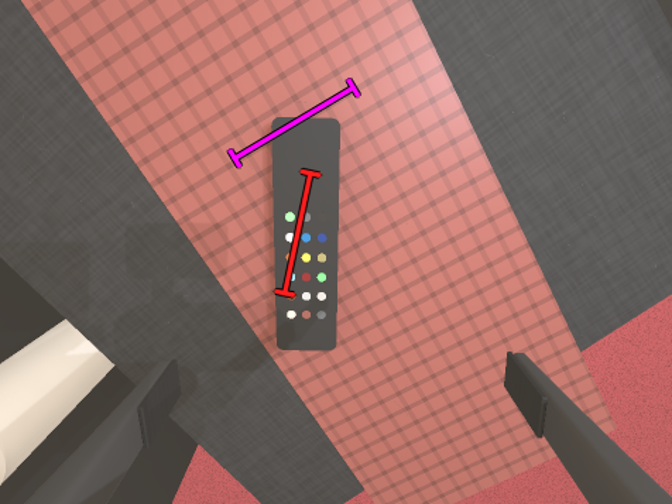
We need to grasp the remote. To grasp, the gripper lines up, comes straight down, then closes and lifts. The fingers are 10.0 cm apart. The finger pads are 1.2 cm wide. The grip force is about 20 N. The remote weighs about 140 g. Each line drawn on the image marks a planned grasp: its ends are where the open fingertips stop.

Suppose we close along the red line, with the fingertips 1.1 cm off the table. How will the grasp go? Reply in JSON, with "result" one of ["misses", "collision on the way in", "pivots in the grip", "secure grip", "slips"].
{"result": "collision on the way in"}
